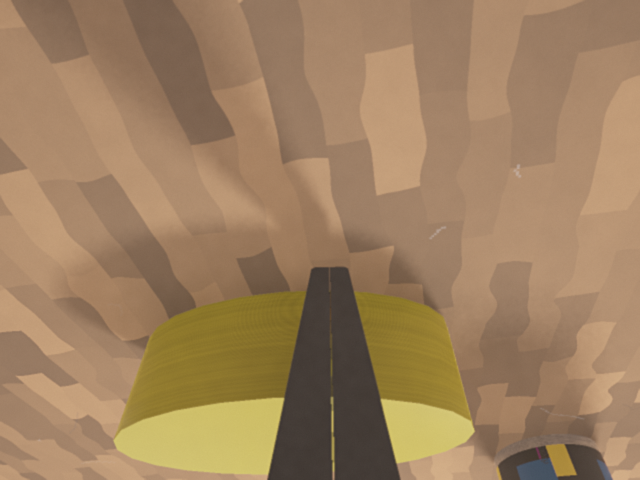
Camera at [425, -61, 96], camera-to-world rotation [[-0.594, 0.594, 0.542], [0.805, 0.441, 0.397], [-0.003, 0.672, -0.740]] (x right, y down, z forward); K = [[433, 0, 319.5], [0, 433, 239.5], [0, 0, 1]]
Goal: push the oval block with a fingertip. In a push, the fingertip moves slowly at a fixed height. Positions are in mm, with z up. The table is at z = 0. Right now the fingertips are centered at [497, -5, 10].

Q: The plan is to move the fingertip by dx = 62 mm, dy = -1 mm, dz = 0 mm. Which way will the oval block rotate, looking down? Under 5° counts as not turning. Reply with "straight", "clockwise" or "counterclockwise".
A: counterclockwise

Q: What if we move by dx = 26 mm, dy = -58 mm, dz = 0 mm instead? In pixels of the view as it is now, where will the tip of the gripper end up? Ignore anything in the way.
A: [98, 238]
